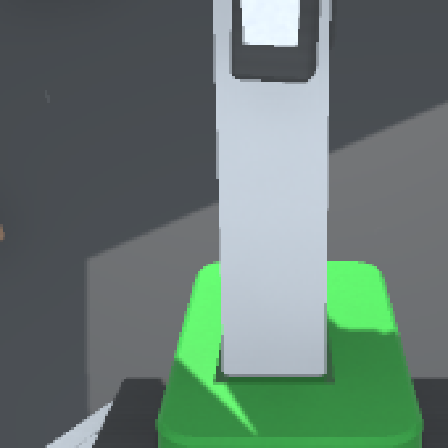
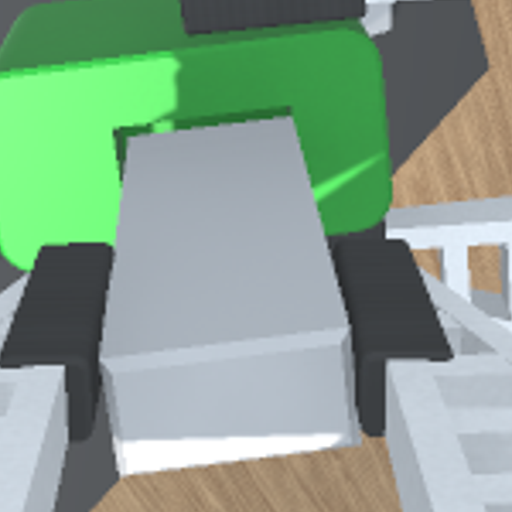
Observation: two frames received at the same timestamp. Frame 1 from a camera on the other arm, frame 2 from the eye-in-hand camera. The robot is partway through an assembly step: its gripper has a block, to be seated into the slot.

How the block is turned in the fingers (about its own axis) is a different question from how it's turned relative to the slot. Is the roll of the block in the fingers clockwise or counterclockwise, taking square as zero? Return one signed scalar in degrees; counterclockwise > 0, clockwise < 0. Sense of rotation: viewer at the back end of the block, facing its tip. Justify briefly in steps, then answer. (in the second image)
Across its tip, its midline runs from (142, 174) to (288, 156)
Square in the fingers, that would run from (141, 167) to (289, 163)
So it's rolled about 6° counterclockwise
=> +6

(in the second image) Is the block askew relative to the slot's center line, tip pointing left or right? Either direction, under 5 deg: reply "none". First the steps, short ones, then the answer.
Tip at (215, 165)
50 mm back along its center line: (230, 373)
If it were straight, that would be at (231, 373)
The difference has a component of 0.4 px left
At about 11.32 px/mm, that's 0.4 / 11.32 = 0.0 mm
Its back end leans asin(0.0 / 50) = 0° that way
=> none
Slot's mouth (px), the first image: (275, 338)
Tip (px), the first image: (275, 341)
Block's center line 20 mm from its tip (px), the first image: (274, 186)
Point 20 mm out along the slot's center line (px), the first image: (274, 185)
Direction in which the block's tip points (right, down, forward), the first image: [0.00, 0.95, 0.32]
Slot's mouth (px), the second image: (208, 166)
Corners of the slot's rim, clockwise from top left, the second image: (111, 128), (291, 105), (301, 203), (127, 225)
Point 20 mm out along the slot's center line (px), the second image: (211, 231)
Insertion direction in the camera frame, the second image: [-0.05, -0.29, 0.96]
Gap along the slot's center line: 0.2 mm
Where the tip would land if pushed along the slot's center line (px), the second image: (215, 165)
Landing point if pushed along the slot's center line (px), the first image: (275, 342)

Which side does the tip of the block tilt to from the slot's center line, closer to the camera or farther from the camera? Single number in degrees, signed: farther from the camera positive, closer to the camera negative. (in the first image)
0
